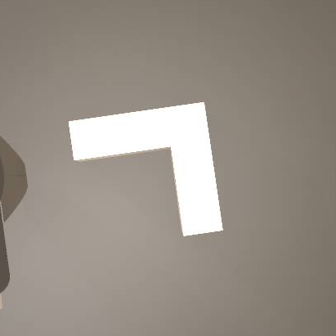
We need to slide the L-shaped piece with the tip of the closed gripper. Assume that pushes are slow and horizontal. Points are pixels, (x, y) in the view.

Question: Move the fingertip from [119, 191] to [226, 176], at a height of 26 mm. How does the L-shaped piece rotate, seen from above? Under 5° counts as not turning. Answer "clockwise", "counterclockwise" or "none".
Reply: counterclockwise
